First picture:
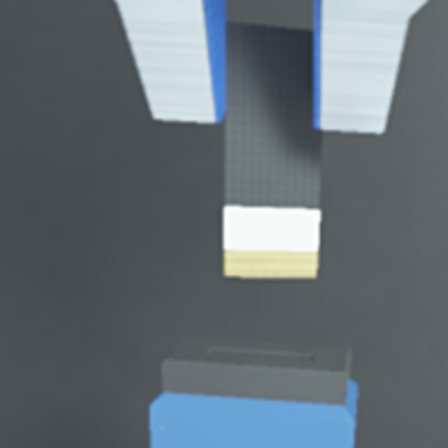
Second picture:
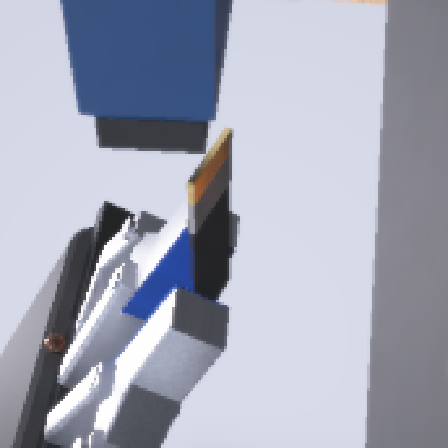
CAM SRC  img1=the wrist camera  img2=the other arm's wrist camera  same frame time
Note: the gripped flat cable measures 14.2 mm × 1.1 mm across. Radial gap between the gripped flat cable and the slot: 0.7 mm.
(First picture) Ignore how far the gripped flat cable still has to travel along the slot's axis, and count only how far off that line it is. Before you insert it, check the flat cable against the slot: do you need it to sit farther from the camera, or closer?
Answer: Closer

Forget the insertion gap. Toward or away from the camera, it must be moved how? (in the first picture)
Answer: Toward the camera

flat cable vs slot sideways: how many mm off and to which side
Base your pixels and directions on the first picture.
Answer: 1.1 mm, right

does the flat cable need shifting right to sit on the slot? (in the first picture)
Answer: no

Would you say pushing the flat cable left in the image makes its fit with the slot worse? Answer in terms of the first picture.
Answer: No
